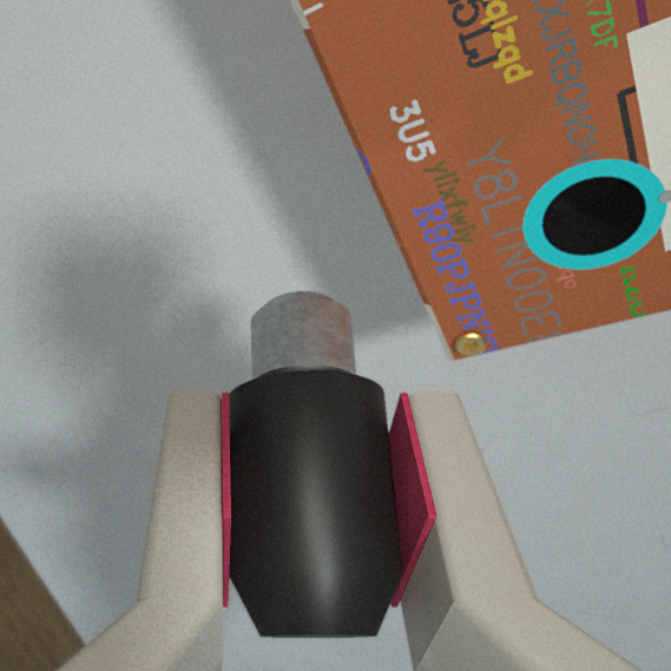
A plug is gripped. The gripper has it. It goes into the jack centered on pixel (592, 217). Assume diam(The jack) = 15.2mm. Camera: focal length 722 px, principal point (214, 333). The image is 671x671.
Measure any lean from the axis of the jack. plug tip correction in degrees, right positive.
2
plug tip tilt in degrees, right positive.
-2
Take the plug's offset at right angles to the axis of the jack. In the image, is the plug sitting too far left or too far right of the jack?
Left
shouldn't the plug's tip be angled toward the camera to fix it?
no
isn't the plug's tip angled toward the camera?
yes
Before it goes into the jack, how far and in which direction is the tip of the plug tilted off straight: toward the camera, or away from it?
24° toward the camera
